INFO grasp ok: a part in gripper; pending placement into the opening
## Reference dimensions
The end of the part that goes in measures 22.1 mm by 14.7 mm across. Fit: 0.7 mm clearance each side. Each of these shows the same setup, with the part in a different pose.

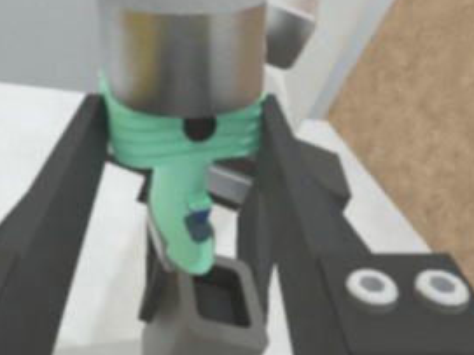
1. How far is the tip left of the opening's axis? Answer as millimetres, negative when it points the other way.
+15

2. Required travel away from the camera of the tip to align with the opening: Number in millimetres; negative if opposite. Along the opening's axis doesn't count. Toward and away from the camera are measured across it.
+8

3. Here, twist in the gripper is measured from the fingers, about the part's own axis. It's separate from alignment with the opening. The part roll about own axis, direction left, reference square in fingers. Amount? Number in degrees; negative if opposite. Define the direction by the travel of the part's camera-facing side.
-16

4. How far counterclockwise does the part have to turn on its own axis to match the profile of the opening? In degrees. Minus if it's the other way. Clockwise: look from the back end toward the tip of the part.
-10

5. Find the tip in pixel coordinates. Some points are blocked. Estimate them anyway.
[179, 249]

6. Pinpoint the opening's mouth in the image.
[219, 292]

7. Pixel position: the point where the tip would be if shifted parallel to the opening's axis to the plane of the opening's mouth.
[165, 282]

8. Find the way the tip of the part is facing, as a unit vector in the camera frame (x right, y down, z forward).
[0.01, 0.95, 0.32]

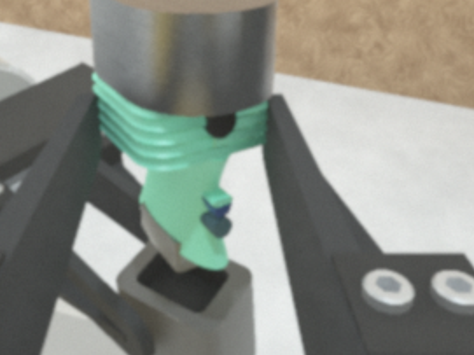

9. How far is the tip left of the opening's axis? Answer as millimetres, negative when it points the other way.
-1

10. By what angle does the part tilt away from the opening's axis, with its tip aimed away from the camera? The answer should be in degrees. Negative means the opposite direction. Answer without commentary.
-9

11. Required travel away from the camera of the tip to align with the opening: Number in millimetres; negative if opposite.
+2

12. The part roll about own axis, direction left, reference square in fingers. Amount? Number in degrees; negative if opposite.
-30

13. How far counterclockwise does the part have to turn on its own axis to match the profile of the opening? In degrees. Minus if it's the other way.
+25

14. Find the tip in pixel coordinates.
[180, 249]

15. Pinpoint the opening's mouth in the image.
[182, 276]

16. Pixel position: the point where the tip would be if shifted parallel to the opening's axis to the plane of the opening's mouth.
[185, 281]

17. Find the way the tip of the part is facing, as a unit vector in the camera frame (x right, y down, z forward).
[0.01, 0.95, 0.32]

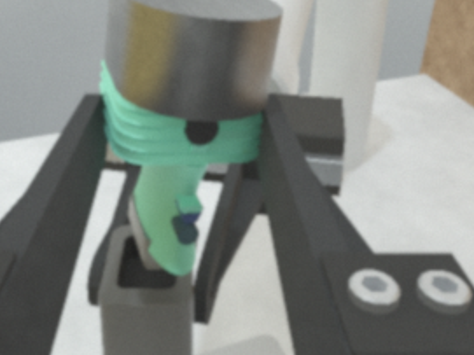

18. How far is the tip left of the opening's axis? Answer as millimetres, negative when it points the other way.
-3

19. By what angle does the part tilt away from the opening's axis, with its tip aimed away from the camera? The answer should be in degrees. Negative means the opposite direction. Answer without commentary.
+1

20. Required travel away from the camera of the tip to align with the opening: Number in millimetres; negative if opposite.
+5

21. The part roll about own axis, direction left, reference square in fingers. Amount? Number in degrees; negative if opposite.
-17

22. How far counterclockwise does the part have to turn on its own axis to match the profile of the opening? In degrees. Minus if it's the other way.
-17

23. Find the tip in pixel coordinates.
[158, 248]

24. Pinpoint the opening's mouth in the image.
[149, 260]

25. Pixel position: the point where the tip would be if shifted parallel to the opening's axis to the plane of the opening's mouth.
[159, 271]

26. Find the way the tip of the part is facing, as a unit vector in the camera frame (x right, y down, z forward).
[-0.12, 0.94, 0.32]

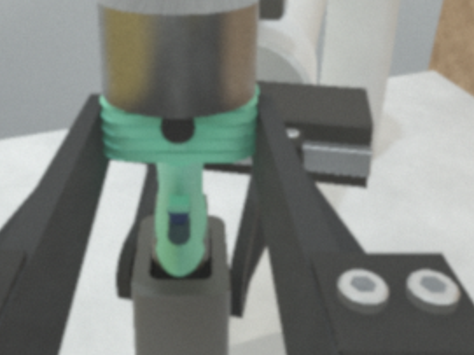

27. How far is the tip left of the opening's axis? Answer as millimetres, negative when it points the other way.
0

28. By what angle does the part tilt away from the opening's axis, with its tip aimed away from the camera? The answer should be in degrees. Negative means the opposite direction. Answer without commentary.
0

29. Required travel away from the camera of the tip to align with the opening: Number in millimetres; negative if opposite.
0

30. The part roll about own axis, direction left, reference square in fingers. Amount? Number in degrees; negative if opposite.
0

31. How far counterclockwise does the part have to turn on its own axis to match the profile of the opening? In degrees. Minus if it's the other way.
0

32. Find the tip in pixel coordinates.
[181, 249]

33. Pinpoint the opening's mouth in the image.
[181, 250]

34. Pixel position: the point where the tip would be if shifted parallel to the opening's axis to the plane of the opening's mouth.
[181, 250]

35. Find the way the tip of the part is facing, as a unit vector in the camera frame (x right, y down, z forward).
[0.01, 0.95, 0.32]

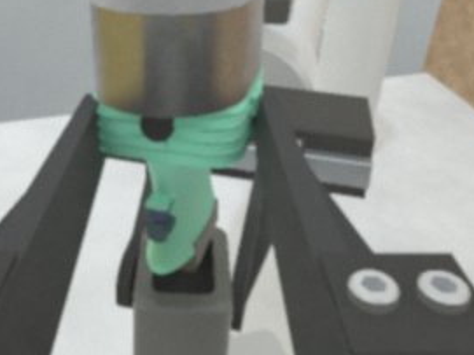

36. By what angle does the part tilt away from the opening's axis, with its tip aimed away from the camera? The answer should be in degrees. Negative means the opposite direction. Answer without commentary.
-1

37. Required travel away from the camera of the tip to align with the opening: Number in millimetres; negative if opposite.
-2

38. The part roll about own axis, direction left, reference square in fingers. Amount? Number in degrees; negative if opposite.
+16

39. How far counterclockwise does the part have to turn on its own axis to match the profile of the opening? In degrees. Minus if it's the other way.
+16

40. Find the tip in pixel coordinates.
[184, 249]

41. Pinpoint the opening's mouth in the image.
[183, 262]

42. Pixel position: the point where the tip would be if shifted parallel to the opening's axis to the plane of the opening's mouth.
[183, 257]

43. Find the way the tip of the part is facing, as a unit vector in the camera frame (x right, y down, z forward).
[0.01, 0.95, 0.32]

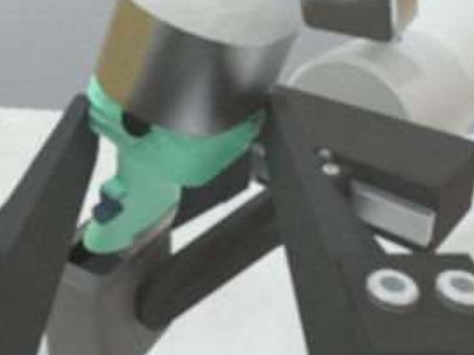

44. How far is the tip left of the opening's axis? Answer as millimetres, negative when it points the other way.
-6

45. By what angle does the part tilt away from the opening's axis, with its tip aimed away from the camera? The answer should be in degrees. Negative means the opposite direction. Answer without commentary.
+9

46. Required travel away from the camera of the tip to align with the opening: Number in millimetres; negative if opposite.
+2

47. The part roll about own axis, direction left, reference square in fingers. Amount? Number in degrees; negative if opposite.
+31

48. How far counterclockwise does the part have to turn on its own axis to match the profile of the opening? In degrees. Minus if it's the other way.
-1

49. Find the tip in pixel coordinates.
[128, 234]

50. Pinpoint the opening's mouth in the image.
[107, 243]

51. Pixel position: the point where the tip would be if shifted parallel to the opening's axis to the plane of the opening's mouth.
[128, 246]

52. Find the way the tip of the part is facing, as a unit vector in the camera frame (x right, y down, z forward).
[-0.32, 0.86, 0.40]
